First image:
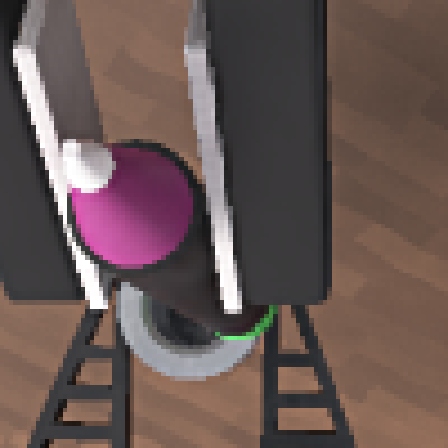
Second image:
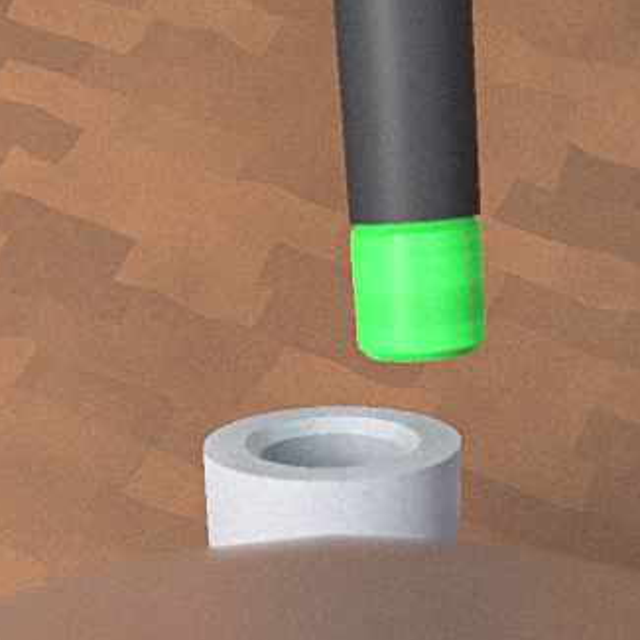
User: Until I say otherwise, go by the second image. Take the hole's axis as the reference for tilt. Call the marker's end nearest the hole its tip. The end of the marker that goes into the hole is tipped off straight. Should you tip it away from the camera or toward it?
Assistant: away

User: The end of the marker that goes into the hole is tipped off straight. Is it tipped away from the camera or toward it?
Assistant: toward

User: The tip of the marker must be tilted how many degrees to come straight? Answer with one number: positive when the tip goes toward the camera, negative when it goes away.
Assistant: -3°

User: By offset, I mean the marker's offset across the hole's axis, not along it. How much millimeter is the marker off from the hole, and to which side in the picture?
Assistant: 9.2 mm to the right

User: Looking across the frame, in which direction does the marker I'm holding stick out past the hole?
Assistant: To the right.

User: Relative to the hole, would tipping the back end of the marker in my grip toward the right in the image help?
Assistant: Yes
